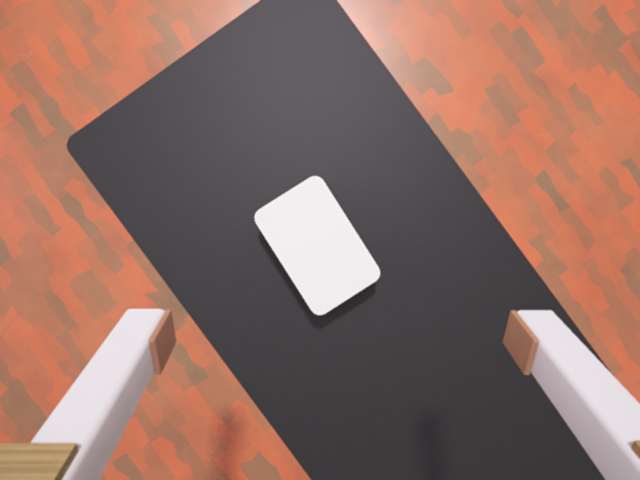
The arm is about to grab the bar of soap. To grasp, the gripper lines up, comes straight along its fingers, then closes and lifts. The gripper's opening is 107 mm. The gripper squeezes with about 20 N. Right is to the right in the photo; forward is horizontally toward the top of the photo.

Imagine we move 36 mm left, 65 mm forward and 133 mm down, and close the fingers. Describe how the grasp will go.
It slips out as the fingers close.

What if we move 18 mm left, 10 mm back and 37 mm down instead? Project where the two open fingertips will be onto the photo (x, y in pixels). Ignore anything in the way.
(159, 332) and (419, 333)

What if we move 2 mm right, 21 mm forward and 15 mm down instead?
(194, 259) and (490, 261)

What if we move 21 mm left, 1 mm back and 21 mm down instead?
(135, 316) and (423, 317)

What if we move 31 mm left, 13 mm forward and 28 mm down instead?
(119, 278) and (394, 279)
